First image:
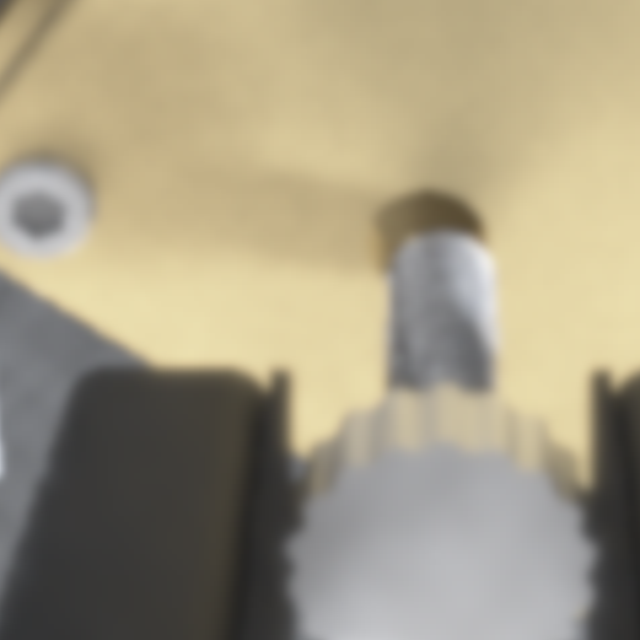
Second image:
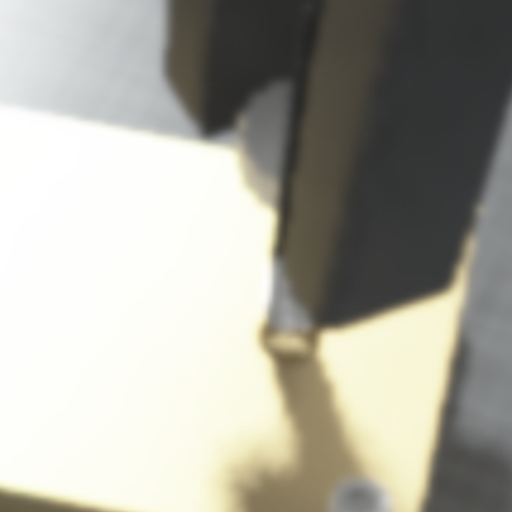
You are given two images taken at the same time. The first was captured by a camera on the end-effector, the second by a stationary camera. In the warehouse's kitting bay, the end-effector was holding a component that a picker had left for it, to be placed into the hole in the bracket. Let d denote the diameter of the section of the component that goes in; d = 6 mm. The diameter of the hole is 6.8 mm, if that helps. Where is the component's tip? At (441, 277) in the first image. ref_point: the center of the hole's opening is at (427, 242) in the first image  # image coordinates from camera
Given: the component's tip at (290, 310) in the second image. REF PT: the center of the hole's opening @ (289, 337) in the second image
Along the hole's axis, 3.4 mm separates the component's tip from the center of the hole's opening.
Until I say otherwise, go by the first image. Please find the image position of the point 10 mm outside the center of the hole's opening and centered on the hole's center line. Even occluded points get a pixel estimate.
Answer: (426, 342)

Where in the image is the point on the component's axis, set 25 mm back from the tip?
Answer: (441, 567)

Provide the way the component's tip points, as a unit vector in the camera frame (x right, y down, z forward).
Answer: [0.00, -0.35, 0.94]

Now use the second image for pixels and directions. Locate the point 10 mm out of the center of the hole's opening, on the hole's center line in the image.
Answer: (298, 273)

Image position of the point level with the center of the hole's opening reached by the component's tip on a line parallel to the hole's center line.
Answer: (287, 331)

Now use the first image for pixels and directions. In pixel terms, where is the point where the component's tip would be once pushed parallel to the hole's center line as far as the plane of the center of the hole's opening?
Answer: (441, 244)

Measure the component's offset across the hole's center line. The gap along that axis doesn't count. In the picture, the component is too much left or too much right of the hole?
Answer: Too much right

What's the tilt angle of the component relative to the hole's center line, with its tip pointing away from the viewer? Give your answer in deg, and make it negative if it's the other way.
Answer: 0
